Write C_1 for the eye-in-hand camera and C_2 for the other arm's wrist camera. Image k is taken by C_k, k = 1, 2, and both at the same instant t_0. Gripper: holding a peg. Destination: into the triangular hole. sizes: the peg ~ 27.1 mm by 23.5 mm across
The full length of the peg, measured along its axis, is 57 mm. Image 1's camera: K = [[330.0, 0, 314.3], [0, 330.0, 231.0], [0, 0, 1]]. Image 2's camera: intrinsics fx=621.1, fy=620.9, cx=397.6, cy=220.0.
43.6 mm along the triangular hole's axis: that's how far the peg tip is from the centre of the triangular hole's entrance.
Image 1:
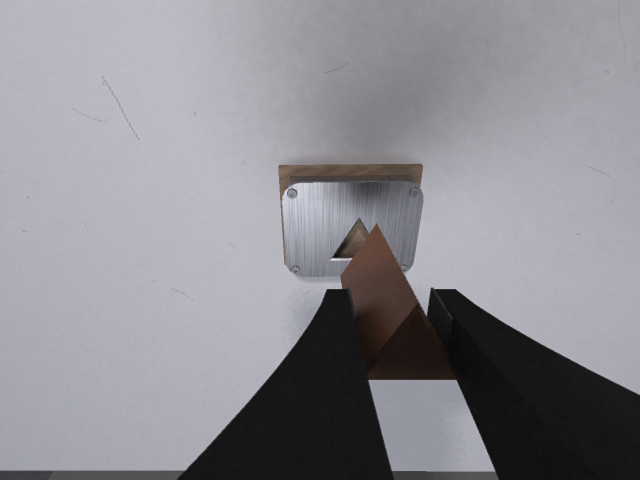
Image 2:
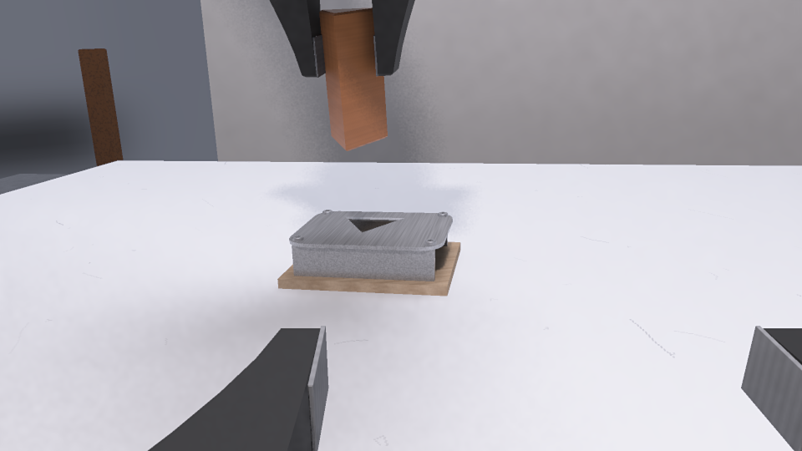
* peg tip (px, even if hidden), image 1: [373, 258]
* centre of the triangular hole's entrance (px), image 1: [357, 246]
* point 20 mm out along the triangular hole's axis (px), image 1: [362, 267]
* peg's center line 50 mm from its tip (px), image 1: [404, 339]
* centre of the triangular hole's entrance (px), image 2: [370, 222]
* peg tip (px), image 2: [355, 142]
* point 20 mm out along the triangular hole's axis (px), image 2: [368, 183]
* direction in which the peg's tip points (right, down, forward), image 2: [0.05, 0.92, 0.39]
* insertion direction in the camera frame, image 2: [0.03, 0.96, 0.27]
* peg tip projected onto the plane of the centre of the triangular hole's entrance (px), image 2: [359, 234]
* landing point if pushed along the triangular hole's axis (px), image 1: [360, 212]
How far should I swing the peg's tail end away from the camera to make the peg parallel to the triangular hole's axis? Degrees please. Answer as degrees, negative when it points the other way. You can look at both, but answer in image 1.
7.1
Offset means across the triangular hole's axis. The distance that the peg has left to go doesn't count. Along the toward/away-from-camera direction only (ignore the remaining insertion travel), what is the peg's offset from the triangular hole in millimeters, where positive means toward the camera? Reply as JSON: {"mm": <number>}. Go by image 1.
{"mm": 19.8}
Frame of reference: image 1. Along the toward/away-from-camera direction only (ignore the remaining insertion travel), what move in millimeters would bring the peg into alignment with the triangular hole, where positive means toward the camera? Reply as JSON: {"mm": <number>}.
{"mm": -19.8}
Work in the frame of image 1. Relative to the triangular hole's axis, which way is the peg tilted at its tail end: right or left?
right
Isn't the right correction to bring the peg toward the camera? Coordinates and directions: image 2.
No
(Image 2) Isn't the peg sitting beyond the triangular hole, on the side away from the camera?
No
